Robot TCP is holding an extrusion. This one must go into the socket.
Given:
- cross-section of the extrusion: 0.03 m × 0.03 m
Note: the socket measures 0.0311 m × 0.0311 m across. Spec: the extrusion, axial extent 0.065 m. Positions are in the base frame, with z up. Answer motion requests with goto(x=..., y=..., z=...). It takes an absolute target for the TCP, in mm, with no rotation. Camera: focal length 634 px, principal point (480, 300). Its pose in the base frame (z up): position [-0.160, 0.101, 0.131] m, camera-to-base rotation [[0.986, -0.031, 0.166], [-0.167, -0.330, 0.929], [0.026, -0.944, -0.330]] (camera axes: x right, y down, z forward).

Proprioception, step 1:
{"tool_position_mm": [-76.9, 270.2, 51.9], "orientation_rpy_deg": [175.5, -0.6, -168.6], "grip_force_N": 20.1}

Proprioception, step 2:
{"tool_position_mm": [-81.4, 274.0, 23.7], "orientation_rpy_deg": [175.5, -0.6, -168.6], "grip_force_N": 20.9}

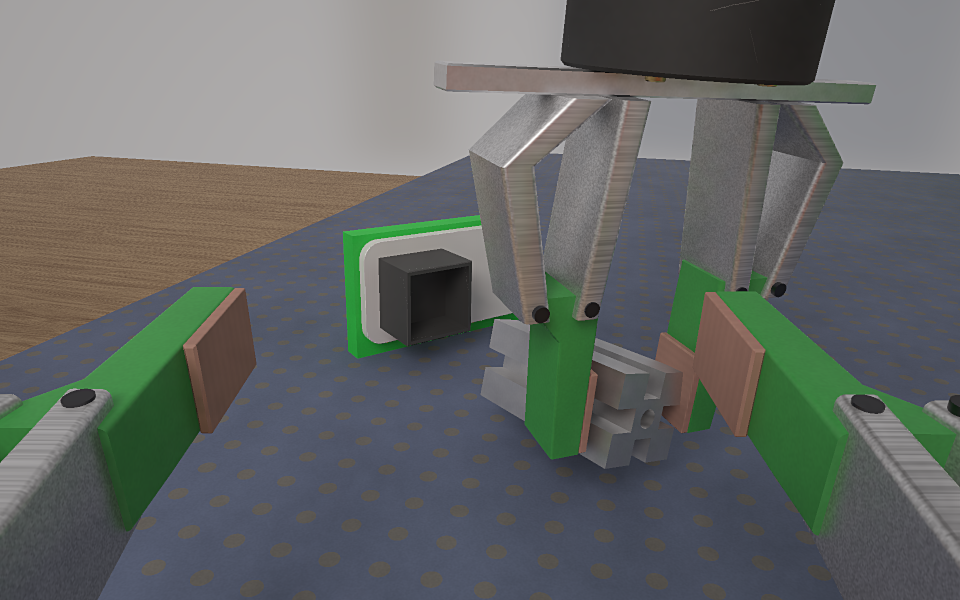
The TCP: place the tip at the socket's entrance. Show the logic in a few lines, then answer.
Now at [-81.4, 274.0, 23.7]
Move by [-25.0, 50.3, 5.5]
x: -81.4 - 25.0 = -106.4
y: 274.0 + 50.3 = 324.3
z: 23.7 + 5.5 = 29.2
Answer: goto(x=-106.4, y=324.3, z=29.2)

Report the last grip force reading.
20.9 N
